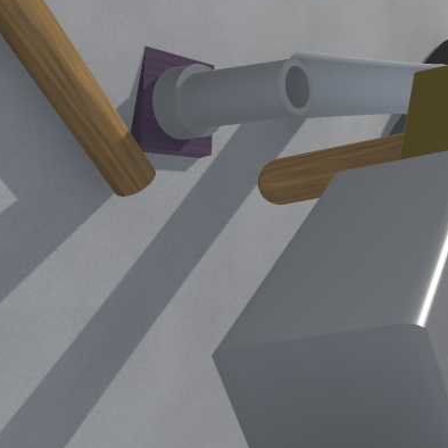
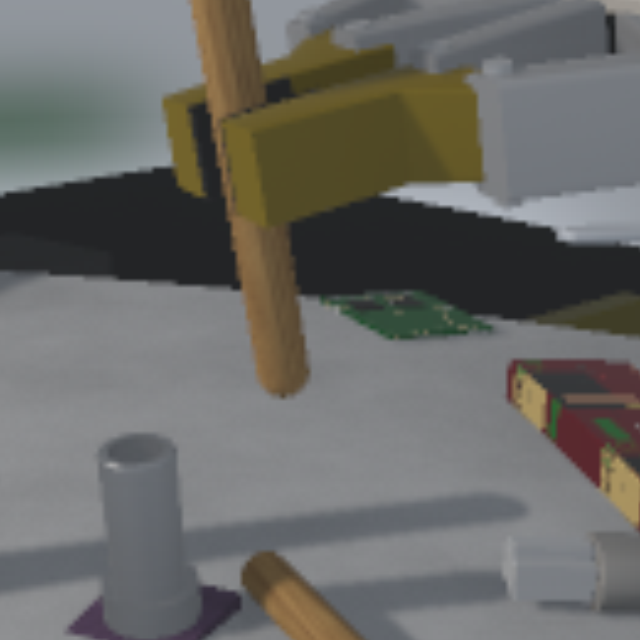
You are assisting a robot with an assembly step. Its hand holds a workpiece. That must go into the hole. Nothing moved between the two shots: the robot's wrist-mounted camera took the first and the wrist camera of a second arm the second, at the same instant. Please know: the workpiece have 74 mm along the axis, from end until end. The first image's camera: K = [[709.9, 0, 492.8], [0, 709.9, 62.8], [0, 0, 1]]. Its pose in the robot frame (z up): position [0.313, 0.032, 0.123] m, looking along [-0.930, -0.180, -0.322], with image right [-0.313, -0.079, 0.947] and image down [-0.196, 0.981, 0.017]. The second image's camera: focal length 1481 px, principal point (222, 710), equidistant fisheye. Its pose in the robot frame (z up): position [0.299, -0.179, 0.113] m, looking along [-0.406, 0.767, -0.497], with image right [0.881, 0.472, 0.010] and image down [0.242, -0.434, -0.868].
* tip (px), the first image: (261, 185)
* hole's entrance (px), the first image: (297, 87)
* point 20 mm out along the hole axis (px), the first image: (380, 76)
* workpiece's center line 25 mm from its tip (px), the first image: (384, 161)
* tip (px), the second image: (286, 393)
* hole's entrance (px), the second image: (136, 449)
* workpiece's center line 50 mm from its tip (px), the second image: (239, 109)
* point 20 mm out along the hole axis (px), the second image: (124, 334)
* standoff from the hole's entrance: 2.9 mm
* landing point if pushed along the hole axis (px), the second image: (287, 409)
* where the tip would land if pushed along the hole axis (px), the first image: (248, 186)
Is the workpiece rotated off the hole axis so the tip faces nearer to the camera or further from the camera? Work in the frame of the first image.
nearer
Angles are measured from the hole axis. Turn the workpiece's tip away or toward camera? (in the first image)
away
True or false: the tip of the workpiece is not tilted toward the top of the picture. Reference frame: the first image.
True
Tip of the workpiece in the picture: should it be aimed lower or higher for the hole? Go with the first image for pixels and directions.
higher
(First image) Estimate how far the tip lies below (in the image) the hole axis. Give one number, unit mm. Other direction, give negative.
+18.9
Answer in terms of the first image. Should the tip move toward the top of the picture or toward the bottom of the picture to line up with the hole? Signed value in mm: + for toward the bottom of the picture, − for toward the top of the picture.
-18.9
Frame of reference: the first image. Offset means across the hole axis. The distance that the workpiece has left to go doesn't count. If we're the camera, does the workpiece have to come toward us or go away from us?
away from us
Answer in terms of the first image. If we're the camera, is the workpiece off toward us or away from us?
toward us
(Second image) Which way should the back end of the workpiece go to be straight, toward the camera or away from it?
Away from the camera, by 3°.
